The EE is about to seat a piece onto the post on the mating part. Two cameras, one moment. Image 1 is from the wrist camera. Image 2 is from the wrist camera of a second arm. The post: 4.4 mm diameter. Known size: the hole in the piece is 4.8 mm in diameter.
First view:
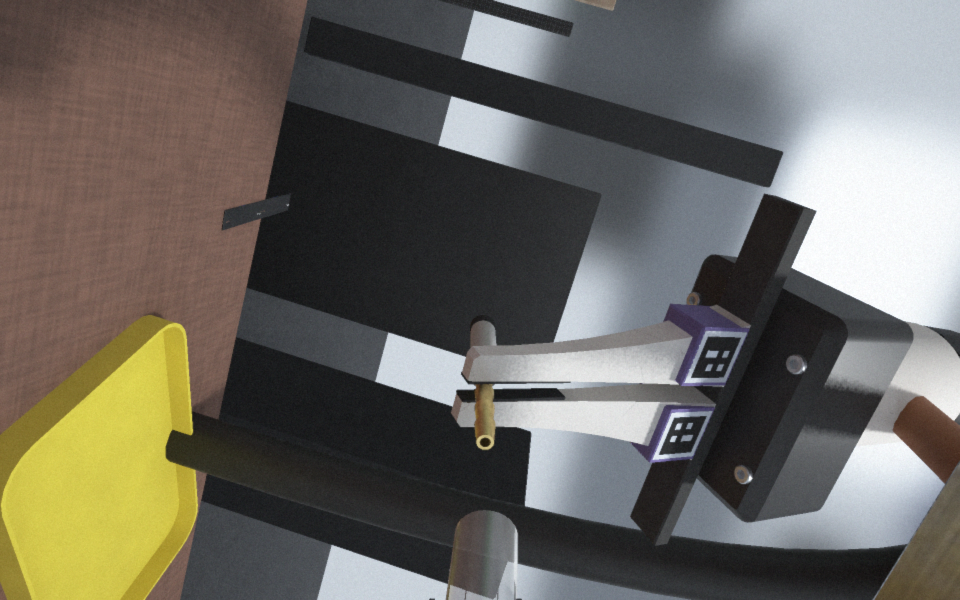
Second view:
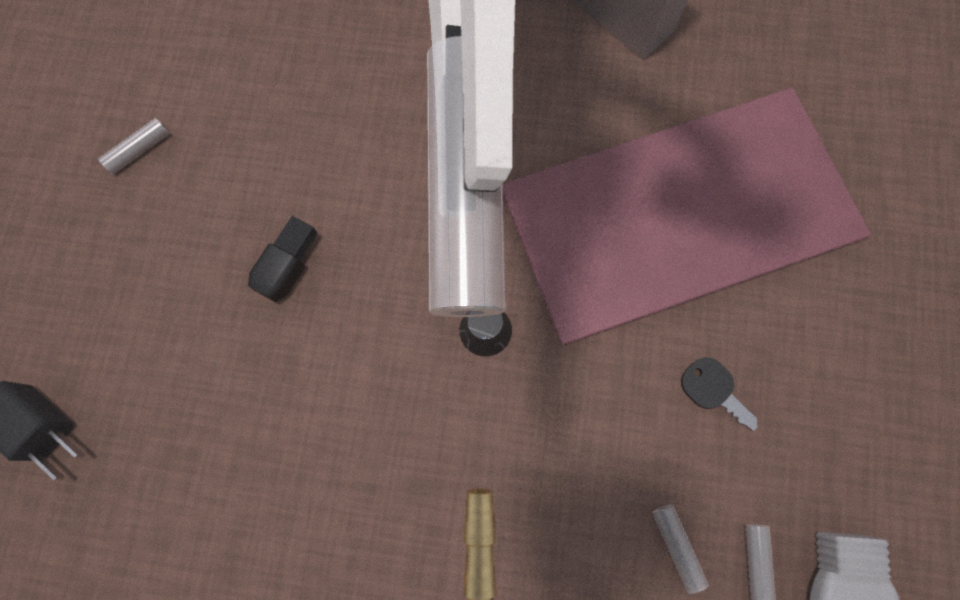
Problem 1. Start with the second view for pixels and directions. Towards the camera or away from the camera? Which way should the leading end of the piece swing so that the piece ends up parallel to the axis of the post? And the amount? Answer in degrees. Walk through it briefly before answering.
Leading end at [467, 312]
10 mm back along its center line: [466, 239]
If it were straight, that would be at [467, 238]
The difference has a component of 0.8 px away from the camera
At about 1.28 px/mm, that's 0.8 / 1.28 = 0.6 mm
Its back end leans asin(0.6 / 10) = 3° that way, so its leading end points towards the camera
=> 3° away
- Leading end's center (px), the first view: [486, 534]
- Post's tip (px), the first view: [485, 442]
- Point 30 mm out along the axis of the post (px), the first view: [487, 557]
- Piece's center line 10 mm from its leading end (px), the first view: [482, 582]
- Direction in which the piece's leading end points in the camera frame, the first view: [0.06, -0.37, 0.93]
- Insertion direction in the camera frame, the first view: [0.00, -0.36, 0.93]
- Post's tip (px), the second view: [480, 491]
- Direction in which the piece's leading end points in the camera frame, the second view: [0.02, 0.99, -0.14]
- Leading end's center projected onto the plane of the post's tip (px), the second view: [467, 492]
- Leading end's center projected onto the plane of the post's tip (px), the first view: [484, 449]
